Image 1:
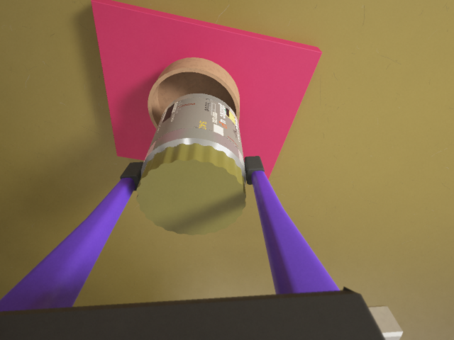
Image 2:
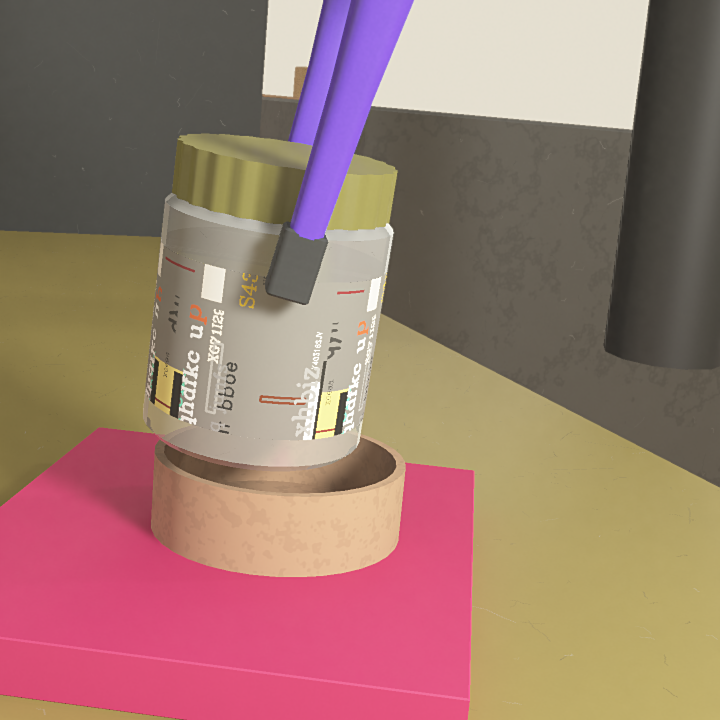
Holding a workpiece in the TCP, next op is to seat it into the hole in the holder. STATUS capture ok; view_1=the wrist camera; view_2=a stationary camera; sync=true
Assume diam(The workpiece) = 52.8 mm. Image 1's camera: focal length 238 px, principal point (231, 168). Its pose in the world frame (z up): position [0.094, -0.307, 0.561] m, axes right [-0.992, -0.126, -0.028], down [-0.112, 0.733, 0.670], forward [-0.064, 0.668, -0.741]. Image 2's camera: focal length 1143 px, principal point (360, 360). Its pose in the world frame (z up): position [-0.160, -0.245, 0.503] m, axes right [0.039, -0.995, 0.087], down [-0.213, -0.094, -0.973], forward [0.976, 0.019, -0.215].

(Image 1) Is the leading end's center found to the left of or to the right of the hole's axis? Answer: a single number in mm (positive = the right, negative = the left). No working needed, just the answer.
+6.6

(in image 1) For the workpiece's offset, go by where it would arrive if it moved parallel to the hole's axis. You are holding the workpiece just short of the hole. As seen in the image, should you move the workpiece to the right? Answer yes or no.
No

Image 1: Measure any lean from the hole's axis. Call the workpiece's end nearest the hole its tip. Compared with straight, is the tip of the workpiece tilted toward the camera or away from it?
The tip is tilted 5° away from the camera.

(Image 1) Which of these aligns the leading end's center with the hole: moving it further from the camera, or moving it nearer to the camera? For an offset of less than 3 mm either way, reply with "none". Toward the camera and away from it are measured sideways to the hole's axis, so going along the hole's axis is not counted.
nearer

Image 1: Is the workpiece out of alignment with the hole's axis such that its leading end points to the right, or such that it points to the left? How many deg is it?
left, 3°

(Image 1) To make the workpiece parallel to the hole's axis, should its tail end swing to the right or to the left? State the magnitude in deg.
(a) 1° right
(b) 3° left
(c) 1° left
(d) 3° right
b
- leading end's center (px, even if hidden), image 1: (200, 129)
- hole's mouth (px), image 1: (194, 114)
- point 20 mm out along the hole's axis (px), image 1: (189, 130)
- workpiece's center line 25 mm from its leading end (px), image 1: (198, 150)
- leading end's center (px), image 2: (251, 431)
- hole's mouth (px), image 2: (281, 453)
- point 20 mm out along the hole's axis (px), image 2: (287, 376)
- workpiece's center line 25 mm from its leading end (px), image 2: (264, 333)
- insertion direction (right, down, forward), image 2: [-0.09, 0.97, 0.22]
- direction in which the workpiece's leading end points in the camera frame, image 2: [-0.15, 0.95, 0.28]
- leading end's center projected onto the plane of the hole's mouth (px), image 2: (249, 457)
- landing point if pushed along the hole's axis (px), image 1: (201, 124)

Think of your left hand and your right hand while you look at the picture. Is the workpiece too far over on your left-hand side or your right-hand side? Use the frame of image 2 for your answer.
It's too far over on the left-hand side.

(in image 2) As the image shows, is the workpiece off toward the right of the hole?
No
